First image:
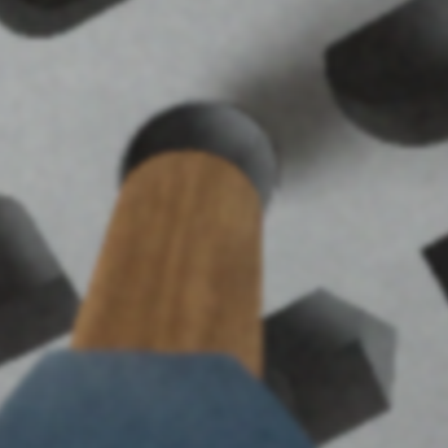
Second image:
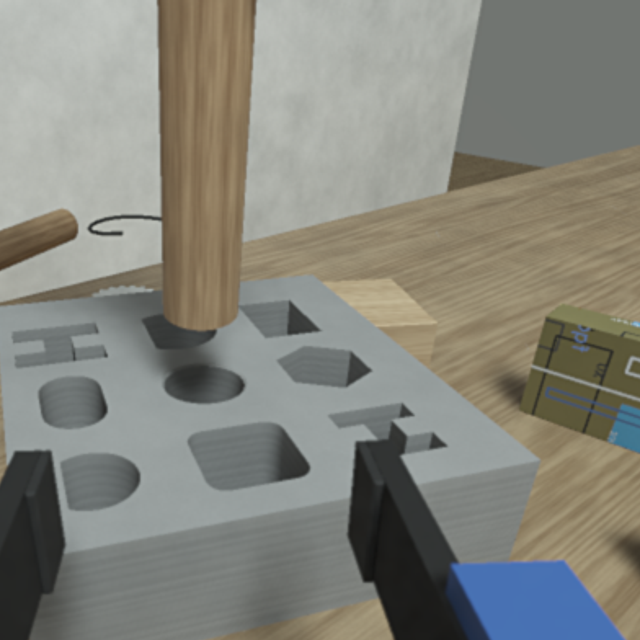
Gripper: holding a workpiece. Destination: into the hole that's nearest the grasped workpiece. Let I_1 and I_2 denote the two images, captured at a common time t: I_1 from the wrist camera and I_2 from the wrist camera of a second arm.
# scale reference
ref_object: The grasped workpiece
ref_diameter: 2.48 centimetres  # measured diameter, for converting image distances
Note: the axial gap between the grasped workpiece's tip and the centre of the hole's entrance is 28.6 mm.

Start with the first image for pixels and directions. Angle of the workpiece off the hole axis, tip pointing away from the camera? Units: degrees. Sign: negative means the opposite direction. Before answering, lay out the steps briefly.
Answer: Tip at (187, 221)
30 mm back along its center line: (176, 291)
If it were straight, that would be at (198, 281)
The difference has a component of 5.7 px farther from the camera
At about 6.33 px/mm, that's 5.7 / 6.33 = 0.9 mm
Its tail end leans asin(0.9 / 30) = 2° that way, so its tip points closer to the camera
Answer: -2
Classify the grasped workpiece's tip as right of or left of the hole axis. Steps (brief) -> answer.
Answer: Tip at (187, 221), hole at (199, 177)
Gap along the axis ≈ 28.6 mm
Pushed straight in, it lands at (179, 175)
Its miss has a component of 18.9 px left
Scale that way ≈ 5.42 px/mm
Offset = 18.9 / 5.42 = 3.5 mm
Answer: left
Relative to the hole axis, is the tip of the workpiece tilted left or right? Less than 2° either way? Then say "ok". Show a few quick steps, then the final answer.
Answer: Tip at (187, 221)
30 mm back along its center line: (176, 291)
If it were straight, that would be at (198, 281)
The difference has a component of 23.3 px left
At about 6.95 px/mm, that's 23.3 / 6.95 = 3.4 mm
Its tail end leans asin(3.4 / 30) = 7° that way, so its tip points right
Answer: right
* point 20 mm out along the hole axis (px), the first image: (206, 207)
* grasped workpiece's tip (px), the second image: (200, 311)
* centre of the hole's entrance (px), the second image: (204, 382)
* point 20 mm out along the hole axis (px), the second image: (204, 330)
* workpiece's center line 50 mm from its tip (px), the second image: (203, 154)
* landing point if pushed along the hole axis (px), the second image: (201, 387)
